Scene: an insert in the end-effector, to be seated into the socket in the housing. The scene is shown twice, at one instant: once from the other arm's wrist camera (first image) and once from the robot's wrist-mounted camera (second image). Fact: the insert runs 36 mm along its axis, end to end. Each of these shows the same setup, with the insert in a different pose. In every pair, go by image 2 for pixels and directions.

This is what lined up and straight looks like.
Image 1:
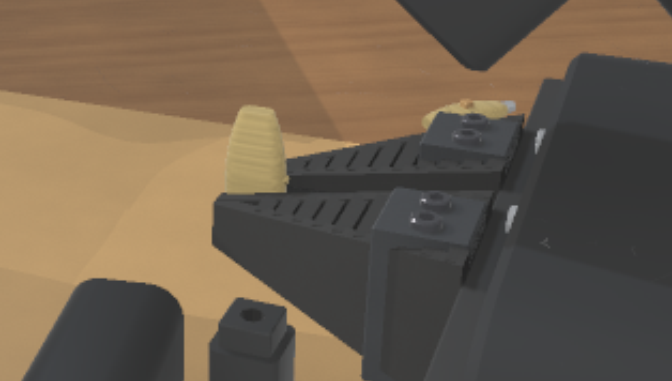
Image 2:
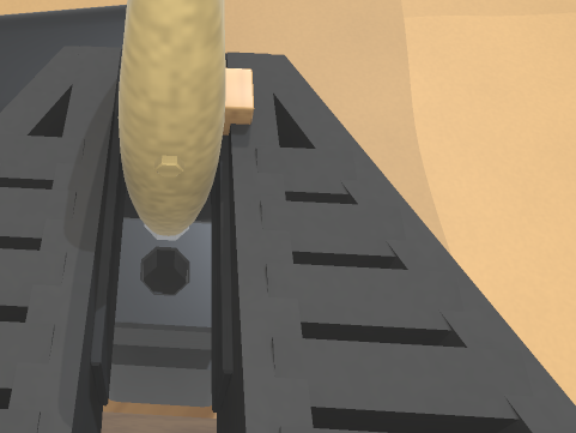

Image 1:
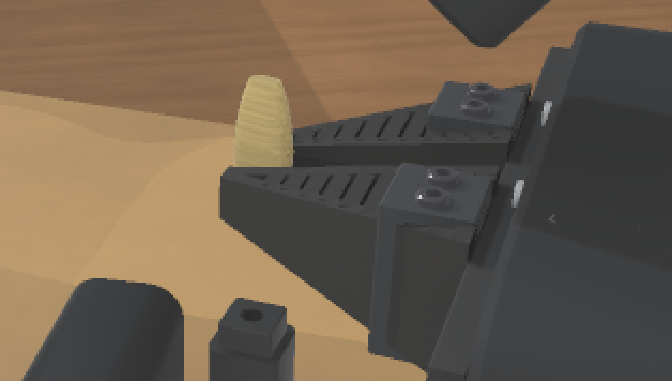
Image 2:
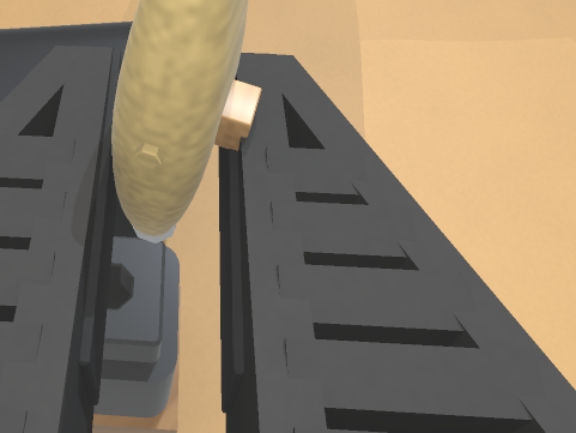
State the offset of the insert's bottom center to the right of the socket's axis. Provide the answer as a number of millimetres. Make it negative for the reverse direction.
+4.1

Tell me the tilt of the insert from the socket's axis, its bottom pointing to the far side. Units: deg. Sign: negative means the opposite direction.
-1
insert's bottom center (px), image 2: (153, 225)
